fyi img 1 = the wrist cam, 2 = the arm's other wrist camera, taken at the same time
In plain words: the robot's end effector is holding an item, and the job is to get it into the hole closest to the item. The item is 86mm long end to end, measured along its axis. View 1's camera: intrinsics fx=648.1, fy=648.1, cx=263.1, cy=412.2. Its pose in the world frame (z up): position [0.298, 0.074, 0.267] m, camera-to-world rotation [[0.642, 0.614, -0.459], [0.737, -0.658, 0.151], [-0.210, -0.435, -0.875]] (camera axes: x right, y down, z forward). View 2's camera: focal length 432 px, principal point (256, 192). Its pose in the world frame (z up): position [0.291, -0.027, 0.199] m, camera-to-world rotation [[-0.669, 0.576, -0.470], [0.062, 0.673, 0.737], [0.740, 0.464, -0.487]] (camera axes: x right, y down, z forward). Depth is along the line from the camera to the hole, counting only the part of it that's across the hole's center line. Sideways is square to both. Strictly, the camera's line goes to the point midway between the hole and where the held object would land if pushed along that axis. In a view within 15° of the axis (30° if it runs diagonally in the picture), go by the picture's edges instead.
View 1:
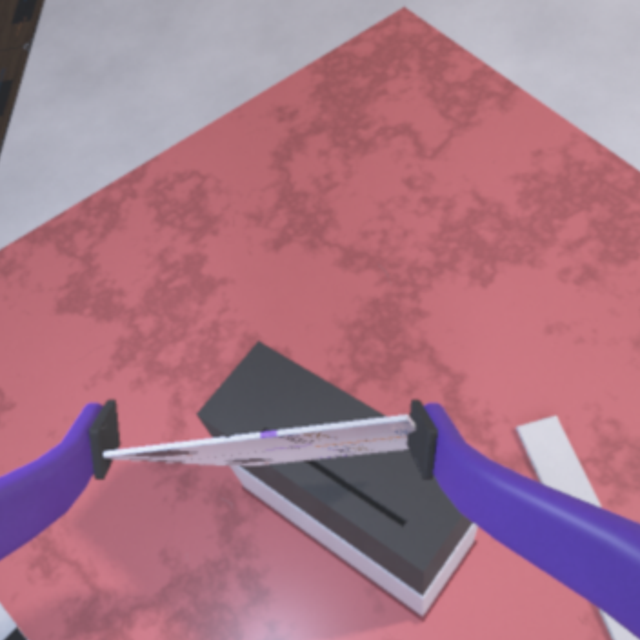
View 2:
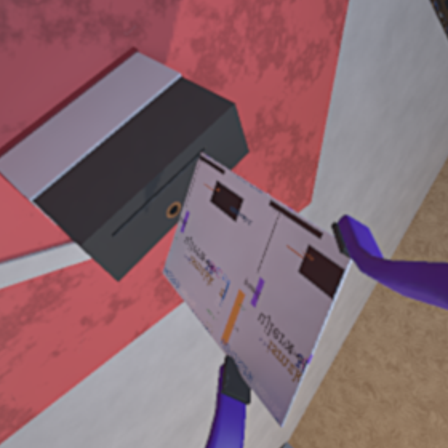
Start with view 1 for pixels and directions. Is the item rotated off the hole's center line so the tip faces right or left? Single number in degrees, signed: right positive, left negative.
+10
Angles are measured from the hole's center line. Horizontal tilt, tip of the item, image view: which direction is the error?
Right
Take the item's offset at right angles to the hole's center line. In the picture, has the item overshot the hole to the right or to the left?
It has overshot to the right.
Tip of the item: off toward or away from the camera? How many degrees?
Away, 18°
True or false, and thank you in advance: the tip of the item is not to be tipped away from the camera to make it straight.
True
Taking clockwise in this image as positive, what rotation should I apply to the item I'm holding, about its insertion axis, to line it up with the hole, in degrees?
+40°
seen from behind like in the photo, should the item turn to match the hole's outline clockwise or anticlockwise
clockwise
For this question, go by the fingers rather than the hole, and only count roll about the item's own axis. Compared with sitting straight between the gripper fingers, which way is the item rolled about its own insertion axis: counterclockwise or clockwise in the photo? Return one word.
counterclockwise
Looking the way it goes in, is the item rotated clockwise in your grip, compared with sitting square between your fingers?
No
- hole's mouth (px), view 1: (329, 473)
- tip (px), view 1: (334, 455)
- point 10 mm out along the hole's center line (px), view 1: (325, 461)
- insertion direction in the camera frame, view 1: [0.21, 0.44, 0.88]
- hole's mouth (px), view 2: (161, 189)
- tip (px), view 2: (181, 214)
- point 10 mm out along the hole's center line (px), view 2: (176, 200)
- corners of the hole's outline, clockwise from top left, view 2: (113, 233), (204, 148), (205, 150), (114, 235)
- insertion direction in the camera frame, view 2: [-0.74, -0.46, 0.49]
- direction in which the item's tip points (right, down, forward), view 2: [-0.54, -0.35, 0.76]
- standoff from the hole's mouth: 15.6 mm
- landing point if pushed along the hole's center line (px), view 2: (158, 196)
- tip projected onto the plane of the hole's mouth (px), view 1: (340, 474)
